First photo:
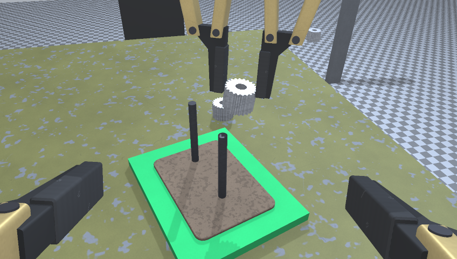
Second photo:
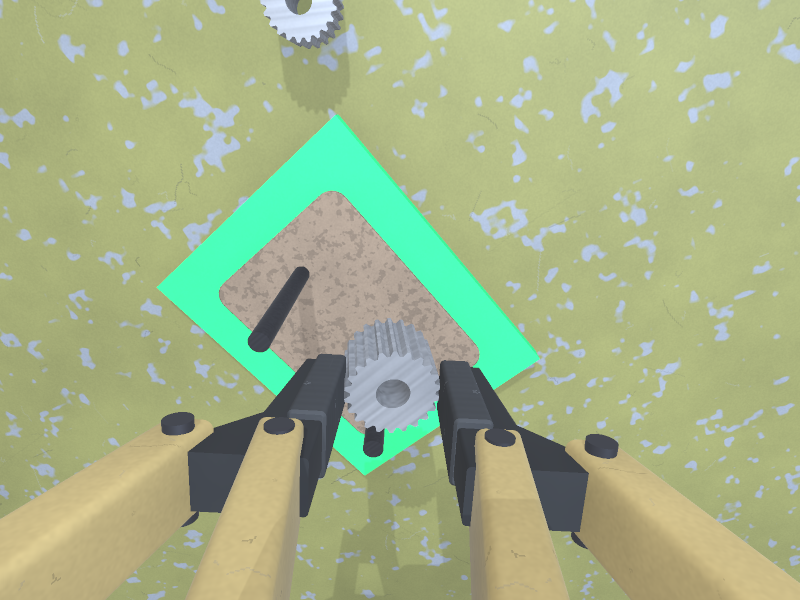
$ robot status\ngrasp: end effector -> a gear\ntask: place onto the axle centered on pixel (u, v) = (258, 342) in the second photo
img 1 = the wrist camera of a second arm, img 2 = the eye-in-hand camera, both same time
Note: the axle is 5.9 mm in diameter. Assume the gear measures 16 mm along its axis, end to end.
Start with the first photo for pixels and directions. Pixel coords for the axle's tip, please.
(192,103)
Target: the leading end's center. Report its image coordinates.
(237,106)
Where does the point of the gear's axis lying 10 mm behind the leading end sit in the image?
(239,94)
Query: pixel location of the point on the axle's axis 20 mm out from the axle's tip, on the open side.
(190,77)
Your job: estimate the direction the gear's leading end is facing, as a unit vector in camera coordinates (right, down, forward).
[-0.12, 0.78, 0.62]
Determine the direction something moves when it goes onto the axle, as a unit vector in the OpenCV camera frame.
[-0.01, 0.81, 0.58]
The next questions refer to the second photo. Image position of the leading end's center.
(387,356)
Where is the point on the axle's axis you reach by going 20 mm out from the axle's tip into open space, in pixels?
(232,385)
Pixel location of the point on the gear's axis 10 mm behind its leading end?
(390,378)
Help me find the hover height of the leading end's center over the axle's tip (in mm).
2
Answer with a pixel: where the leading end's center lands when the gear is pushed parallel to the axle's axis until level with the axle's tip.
(387,351)
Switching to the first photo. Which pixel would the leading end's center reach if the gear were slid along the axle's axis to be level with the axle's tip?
(237,109)
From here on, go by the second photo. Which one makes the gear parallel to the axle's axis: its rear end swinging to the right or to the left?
left
